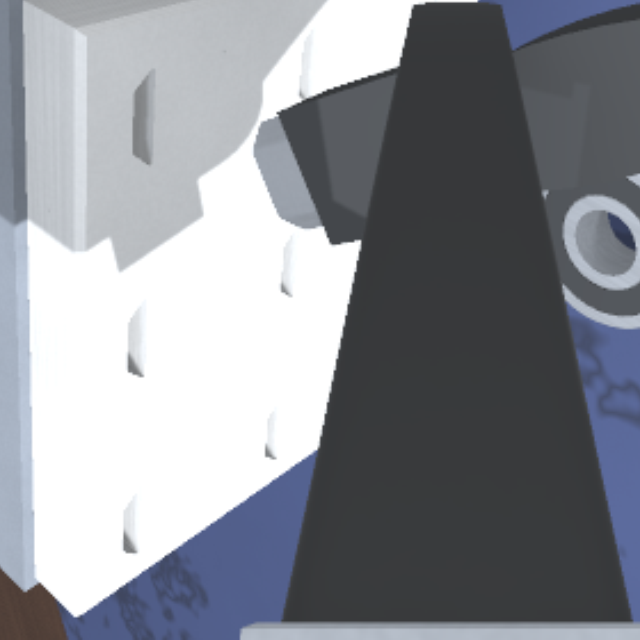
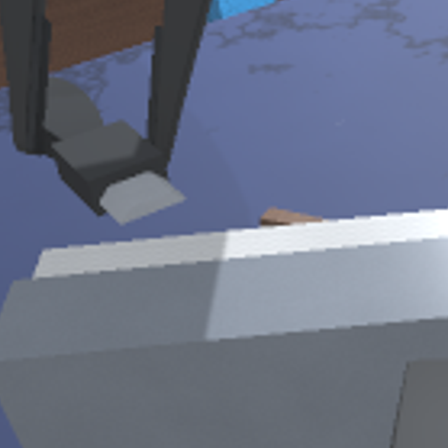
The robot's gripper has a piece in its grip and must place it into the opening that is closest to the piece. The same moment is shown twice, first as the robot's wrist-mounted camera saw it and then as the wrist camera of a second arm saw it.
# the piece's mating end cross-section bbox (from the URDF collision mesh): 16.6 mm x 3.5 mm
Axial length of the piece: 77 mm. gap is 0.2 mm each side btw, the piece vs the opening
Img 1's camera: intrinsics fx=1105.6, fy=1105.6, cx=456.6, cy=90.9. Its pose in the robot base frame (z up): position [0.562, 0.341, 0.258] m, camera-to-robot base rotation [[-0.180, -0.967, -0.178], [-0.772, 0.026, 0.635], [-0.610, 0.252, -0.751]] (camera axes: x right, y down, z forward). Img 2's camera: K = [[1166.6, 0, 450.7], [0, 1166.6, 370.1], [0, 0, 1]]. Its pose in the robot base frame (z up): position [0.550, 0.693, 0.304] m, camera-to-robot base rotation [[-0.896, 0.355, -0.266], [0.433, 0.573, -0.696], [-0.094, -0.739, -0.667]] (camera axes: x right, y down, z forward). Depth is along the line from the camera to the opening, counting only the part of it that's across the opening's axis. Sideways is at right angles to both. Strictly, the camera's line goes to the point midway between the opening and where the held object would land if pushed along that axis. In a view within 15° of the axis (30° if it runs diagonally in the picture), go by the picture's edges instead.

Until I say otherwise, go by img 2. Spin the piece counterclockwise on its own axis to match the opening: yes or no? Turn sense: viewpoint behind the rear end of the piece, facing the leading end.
no
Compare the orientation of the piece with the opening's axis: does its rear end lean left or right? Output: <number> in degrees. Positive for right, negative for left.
-30.4
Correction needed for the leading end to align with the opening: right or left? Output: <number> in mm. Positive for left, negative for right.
-2.5
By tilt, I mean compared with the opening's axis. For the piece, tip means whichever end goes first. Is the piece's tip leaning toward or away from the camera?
It's leaning toward the camera.
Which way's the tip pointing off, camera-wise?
Toward the camera.
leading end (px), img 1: x=273, y=180
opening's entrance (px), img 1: x=143, y=120
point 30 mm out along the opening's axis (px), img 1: x=279, y=201
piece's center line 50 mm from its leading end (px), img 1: x=555, y=107
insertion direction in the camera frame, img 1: [-0.78, -0.36, 0.51]
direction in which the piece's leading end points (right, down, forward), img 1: [-0.73, 0.21, 0.65]
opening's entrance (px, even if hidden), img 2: x=144, y=282
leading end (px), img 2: x=152, y=205
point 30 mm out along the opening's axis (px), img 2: x=165, y=201
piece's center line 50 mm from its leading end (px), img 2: x=67, y=126
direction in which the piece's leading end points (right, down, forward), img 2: [0.60, 0.49, -0.64]
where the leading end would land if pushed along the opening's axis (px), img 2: x=131, y=283
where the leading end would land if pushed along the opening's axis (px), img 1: x=143, y=104
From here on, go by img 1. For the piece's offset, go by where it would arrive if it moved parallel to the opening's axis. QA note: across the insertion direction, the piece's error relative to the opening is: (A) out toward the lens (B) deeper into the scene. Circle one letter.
A
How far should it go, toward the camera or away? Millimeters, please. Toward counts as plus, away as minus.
-1.8 mm
